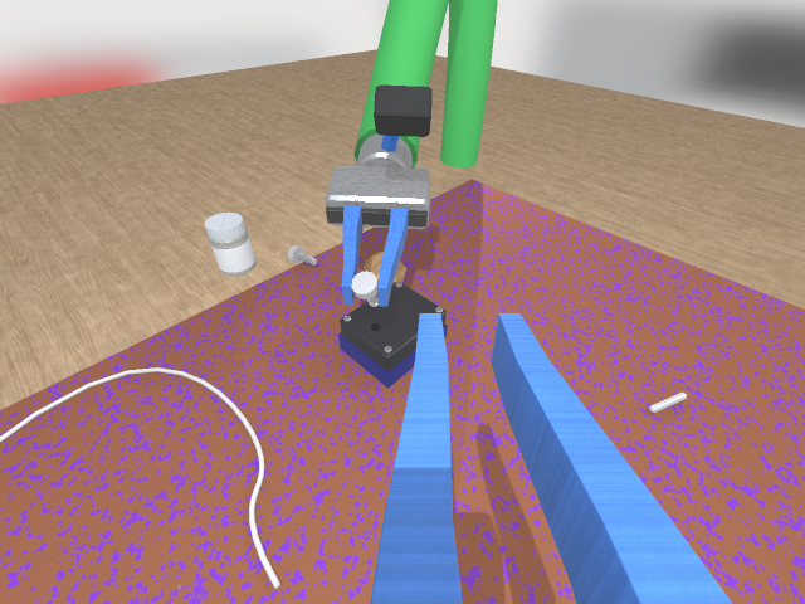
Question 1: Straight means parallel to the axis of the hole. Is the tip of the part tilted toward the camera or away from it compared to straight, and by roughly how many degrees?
Away from the camera, 20°

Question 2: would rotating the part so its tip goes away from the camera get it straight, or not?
no

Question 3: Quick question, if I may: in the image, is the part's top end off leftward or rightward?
It is off 12° leftward.

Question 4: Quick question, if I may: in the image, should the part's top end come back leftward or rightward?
It should come back 12° rightward.
